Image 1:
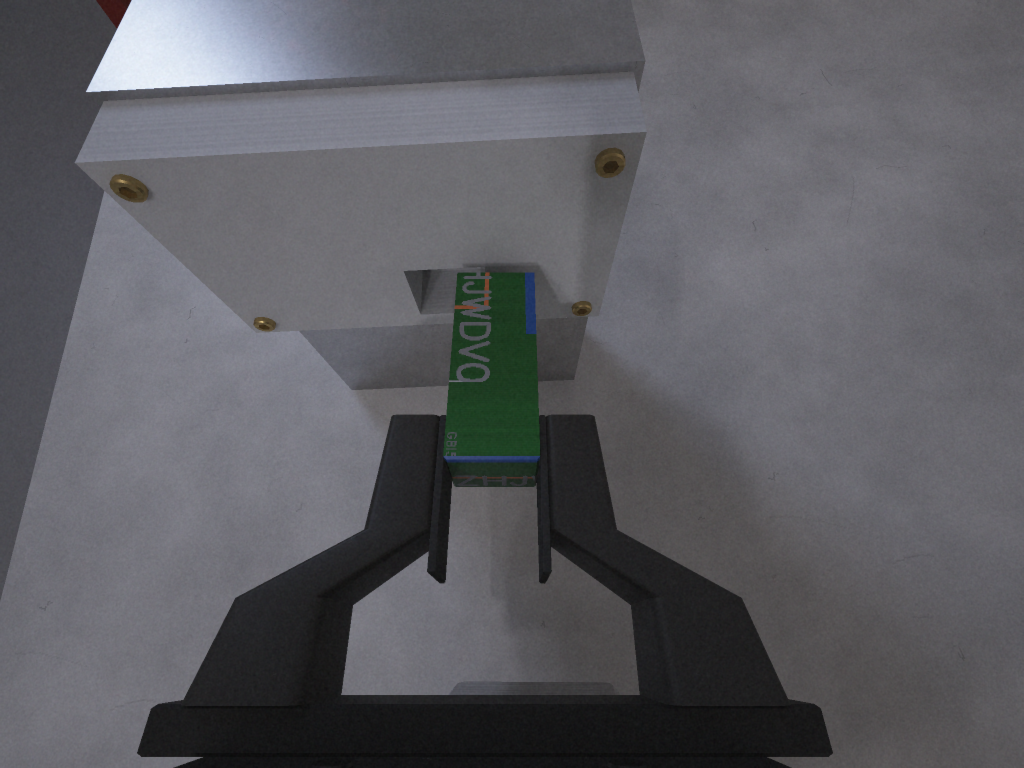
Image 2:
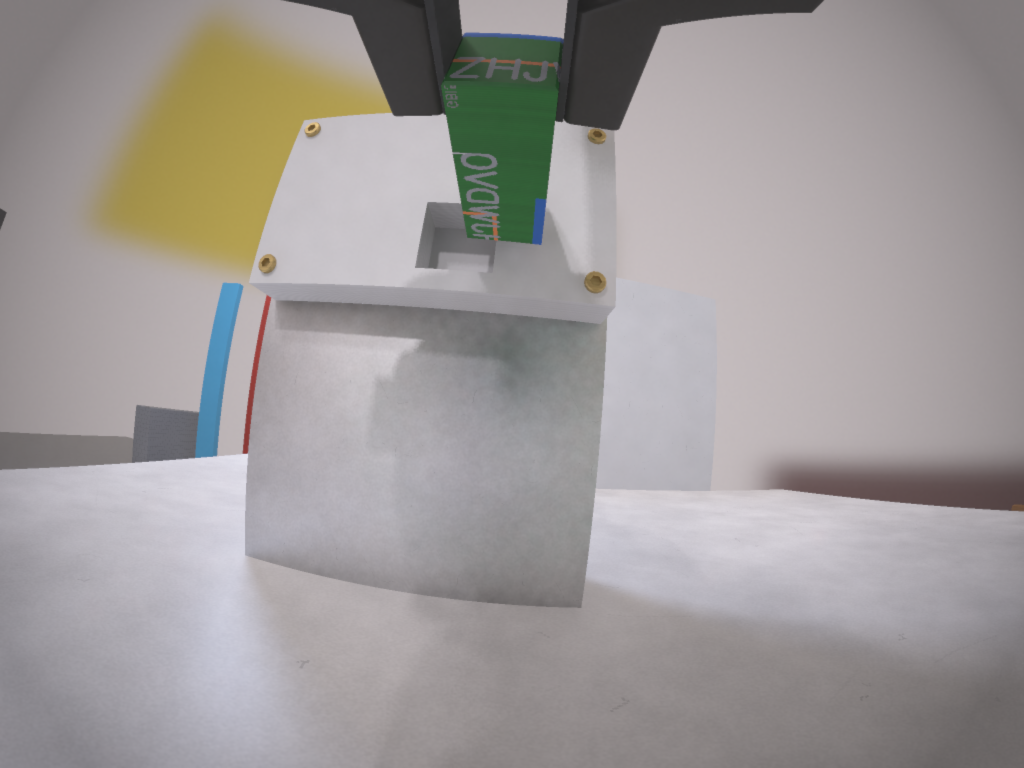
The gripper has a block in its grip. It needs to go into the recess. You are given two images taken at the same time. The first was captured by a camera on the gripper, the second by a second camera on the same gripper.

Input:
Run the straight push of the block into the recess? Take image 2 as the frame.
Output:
Not yet. Swing the block's tail end 6° nearer to the camera, pivoting on its tip. Move the block 13 mm to the left and 2 mm nearer to the camera. Then guide it straight in.
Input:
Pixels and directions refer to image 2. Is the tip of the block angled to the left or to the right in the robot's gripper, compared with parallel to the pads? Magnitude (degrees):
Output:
0°
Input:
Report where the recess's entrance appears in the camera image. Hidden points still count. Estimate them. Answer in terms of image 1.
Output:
(450, 292)
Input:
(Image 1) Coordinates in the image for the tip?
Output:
(497, 296)
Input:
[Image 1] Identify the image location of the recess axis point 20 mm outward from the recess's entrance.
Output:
(448, 361)
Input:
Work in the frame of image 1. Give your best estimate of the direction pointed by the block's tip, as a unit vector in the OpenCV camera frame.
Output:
[0.00, -0.87, 0.49]
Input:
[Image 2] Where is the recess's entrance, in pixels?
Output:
(458, 235)
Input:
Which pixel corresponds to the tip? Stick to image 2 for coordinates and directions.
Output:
(508, 213)
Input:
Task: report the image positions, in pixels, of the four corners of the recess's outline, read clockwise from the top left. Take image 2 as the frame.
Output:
(427, 201), (500, 205), (492, 272), (414, 267)
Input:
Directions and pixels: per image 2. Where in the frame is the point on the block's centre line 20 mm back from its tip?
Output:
(508, 157)
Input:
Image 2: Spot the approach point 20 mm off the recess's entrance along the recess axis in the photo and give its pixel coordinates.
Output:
(449, 192)
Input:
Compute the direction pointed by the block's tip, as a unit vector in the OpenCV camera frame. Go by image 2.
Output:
[0.00, 0.23, 0.97]
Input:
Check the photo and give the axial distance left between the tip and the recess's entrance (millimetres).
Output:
5 mm
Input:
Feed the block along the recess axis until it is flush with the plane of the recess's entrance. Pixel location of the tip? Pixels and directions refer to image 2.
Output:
(508, 223)
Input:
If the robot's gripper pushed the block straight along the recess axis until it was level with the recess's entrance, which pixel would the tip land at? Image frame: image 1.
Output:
(496, 279)
